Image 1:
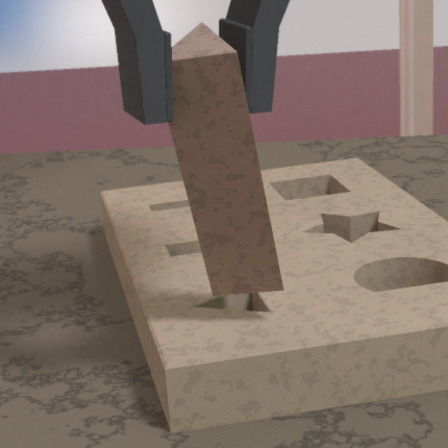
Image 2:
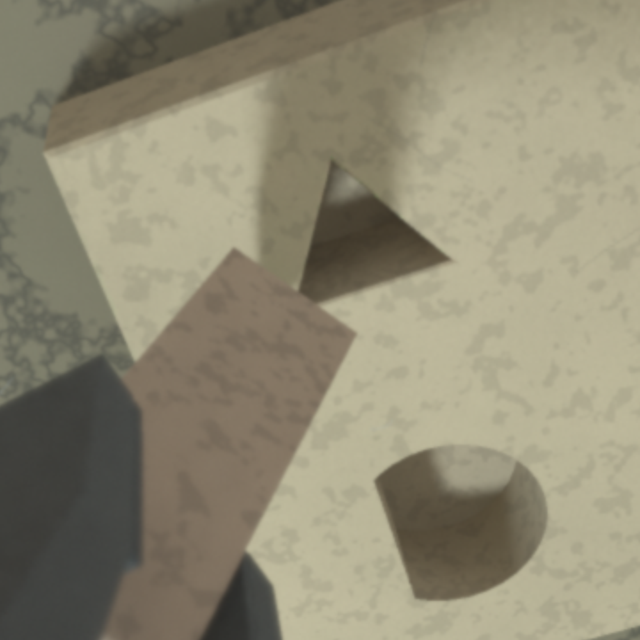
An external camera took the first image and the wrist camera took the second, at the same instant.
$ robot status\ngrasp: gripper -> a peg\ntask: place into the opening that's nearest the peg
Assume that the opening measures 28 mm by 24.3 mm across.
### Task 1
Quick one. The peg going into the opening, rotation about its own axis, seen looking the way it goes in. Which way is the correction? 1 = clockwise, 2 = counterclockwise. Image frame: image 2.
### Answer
1
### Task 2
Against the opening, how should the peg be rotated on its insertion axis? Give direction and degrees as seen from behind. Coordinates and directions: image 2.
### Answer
Clockwise 10°
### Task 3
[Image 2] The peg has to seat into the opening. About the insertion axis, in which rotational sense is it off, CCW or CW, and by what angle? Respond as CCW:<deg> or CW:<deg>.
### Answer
CCW:10
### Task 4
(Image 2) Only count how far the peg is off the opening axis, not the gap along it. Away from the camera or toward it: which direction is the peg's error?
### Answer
Away from the camera.
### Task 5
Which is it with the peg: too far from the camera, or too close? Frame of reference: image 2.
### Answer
Too far from the camera, 2.0 mm.
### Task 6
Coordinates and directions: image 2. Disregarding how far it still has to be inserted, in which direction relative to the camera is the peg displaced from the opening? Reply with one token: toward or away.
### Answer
away
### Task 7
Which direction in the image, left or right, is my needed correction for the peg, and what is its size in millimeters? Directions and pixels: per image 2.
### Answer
Right, 16.3 mm
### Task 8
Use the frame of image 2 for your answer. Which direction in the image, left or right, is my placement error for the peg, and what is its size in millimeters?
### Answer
Left, 16.3 mm
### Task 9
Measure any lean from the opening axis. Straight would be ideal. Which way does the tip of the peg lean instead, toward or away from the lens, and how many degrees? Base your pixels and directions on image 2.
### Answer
Away from the lens, 10°
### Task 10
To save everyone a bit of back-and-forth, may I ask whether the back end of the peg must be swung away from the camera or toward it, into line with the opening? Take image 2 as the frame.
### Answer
Away
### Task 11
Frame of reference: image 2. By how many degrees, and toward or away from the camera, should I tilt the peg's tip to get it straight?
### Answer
10 degrees, toward the camera.
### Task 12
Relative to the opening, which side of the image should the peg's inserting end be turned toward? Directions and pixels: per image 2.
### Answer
Left
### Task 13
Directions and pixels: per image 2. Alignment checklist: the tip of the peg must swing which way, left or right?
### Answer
left
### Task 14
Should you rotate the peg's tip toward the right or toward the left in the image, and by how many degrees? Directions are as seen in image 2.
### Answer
Toward the left, 18°
